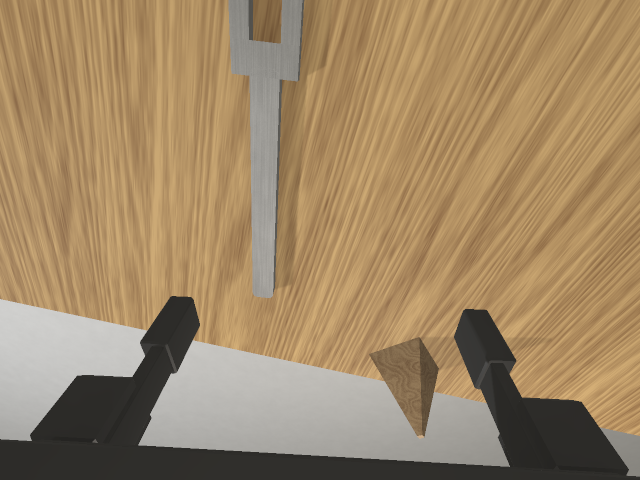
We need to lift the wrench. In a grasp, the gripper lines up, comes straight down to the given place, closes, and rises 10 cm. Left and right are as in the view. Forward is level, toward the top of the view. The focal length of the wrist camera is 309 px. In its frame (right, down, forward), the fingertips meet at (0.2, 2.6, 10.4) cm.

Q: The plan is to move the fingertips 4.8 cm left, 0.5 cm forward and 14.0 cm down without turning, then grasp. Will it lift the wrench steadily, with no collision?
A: Yes
